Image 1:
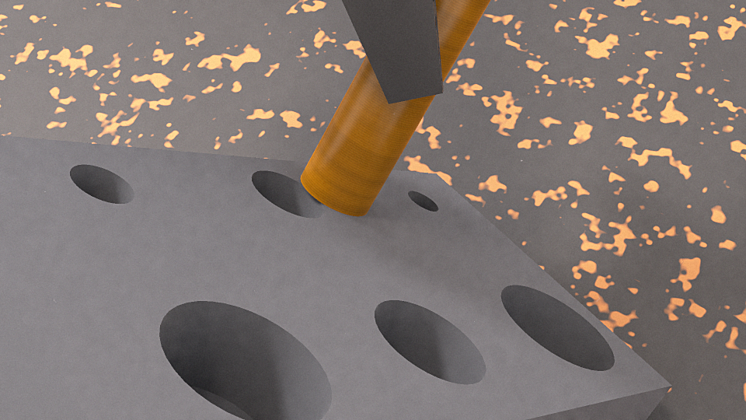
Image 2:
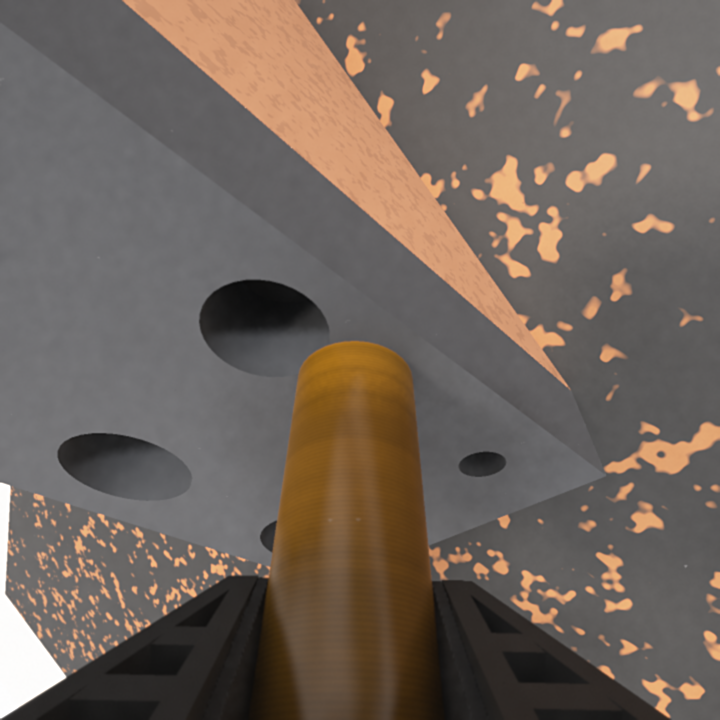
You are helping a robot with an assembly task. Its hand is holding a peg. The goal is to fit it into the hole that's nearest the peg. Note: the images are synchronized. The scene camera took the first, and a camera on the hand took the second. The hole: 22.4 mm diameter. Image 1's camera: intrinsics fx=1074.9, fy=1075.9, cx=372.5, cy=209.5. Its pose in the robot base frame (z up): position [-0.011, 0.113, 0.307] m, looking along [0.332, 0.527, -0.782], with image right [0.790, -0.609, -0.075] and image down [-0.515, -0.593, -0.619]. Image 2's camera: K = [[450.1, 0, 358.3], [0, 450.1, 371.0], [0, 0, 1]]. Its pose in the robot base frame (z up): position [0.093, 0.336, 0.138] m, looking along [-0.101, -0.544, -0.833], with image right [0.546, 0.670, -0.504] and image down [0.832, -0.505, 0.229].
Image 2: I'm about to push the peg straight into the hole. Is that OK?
No. Shift the peg 17.3 mm to the left and 9.9 mm nearer to the camera. Then guide it straight in.
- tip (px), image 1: (334, 193)
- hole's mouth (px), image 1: (288, 193)
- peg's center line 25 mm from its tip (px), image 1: (374, 122)
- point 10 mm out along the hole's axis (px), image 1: (304, 164)
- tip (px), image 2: (355, 383)
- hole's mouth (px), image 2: (265, 333)
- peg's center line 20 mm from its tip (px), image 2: (353, 474)
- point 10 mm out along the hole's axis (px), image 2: (255, 375)
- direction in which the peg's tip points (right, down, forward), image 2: [0.01, -0.72, 0.69]
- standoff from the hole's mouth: 0.1 mm
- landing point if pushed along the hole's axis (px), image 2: (355, 382)
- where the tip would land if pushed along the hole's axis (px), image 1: (334, 194)
